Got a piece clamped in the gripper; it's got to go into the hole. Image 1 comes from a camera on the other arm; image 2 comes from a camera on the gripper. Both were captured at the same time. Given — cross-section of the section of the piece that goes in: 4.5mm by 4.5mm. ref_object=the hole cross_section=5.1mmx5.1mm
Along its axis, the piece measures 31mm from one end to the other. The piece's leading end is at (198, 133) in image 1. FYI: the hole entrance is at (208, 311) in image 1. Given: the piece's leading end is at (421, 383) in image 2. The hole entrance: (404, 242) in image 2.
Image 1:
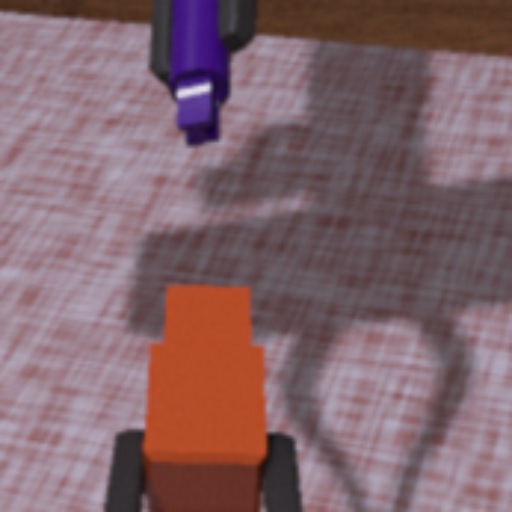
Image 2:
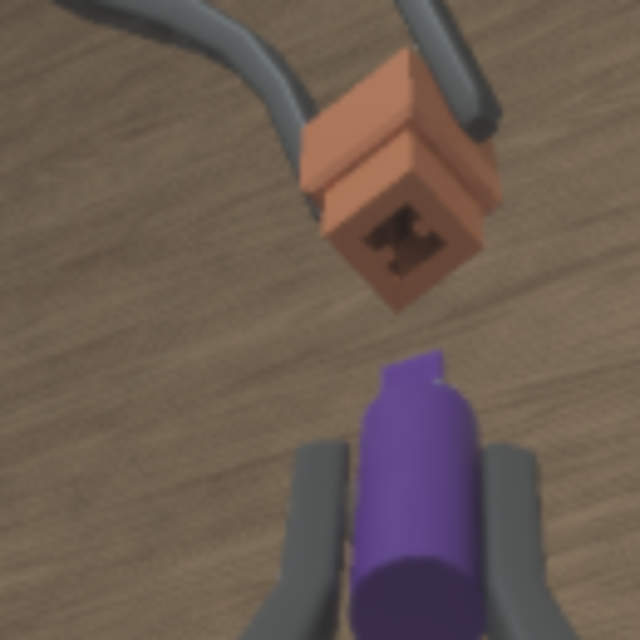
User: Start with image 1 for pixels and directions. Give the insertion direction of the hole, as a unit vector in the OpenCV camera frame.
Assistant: [-0.01, 0.79, -0.62]

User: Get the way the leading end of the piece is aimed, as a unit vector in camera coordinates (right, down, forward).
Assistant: [-0.01, 0.82, -0.57]

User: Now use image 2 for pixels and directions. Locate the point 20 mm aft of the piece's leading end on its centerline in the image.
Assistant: (418, 524)

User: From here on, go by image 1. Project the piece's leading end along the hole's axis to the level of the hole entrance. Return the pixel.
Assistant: (192, 305)

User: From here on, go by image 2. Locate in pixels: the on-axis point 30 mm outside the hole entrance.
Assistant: (413, 421)

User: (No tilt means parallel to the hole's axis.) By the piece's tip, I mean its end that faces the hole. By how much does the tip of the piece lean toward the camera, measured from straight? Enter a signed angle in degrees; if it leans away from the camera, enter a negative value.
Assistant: -3°

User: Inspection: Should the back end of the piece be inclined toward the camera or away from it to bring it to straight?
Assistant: The back end should be inclined 3° away from the camera.

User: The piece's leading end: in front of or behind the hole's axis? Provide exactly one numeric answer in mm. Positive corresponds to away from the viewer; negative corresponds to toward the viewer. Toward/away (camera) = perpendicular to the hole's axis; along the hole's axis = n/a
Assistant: -2.0

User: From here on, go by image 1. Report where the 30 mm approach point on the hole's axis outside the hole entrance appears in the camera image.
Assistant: (212, 130)

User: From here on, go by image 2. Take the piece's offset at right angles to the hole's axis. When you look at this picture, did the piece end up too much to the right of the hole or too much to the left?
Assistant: right

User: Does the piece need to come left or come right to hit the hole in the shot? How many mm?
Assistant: Left, 0.7 mm

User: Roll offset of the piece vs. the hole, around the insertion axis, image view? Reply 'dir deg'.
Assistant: cw 20

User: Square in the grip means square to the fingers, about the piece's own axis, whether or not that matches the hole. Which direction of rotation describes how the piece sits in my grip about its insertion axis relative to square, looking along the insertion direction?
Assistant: Counterclockwise

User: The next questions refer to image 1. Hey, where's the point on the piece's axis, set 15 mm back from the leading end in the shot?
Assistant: (201, 51)

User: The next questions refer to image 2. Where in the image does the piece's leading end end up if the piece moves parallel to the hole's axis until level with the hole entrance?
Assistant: (411, 219)
